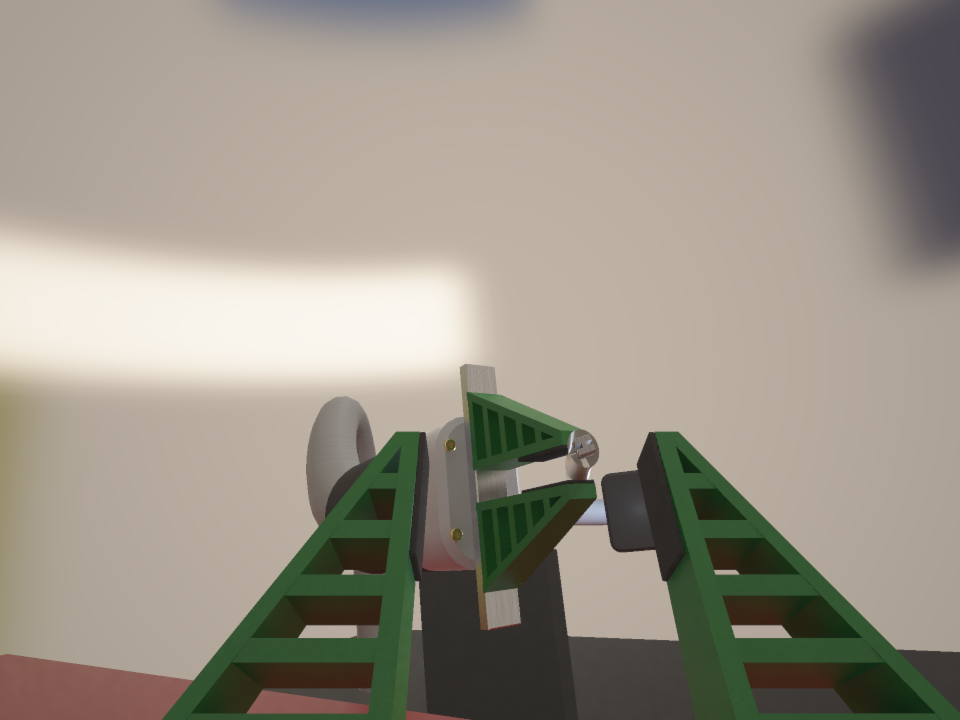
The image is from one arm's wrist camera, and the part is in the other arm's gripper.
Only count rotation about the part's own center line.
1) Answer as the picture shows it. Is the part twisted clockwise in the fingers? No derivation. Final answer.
no
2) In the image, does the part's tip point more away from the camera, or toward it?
toward
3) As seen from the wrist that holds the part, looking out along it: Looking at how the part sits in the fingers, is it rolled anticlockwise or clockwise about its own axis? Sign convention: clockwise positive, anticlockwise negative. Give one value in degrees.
+13
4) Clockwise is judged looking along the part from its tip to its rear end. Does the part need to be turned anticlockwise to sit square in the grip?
no
